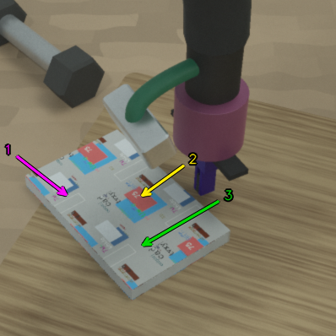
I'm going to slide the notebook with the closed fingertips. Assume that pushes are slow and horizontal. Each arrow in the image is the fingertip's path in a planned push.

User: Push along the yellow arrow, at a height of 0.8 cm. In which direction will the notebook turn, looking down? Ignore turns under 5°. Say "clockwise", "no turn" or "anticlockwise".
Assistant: no turn
